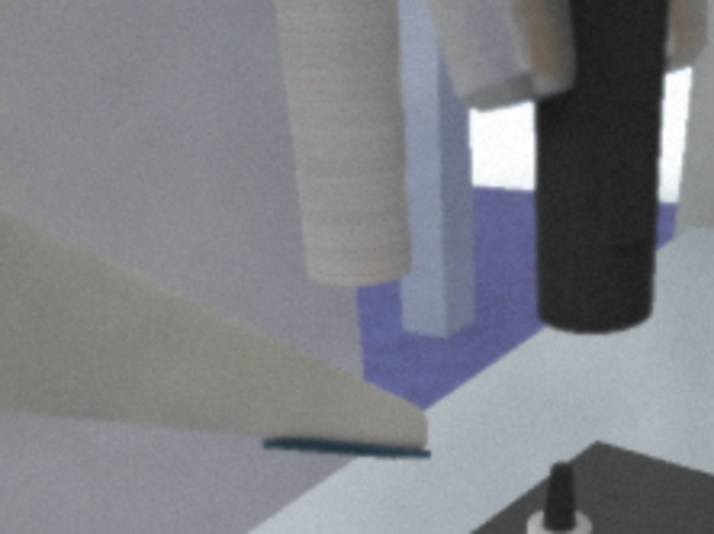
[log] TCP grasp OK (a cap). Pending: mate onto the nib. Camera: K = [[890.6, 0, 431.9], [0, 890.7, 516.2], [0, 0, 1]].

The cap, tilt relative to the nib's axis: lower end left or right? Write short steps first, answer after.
Lower end at (594, 313)
20 mm back along its center line: (597, 115)
If it were straight, that would be at (606, 113)
The difference has a component of 8.5 px left
At about 10.52 px/mm, that's 8.5 / 10.52 = 0.8 mm
Its tail end leans asin(0.8 / 20) = 2° that way, so its lower end points right
So: right
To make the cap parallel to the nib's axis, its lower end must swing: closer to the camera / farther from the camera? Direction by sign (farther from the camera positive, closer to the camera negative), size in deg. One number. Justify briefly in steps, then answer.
If it were straight, the cap would be seen about 71° from end-on
It's seen about 68° from end-on
Its tail end leans 71 - 68 = 3° closer to the camera, so its lower end points farther from the camera
So: -3
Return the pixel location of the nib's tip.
(561, 467)
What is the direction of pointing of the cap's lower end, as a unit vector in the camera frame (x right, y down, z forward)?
[0.09, 0.82, 0.56]
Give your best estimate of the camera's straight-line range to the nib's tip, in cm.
11.1 cm
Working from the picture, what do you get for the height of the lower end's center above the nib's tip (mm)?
20.5
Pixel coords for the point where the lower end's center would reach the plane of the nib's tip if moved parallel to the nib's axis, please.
(584, 477)
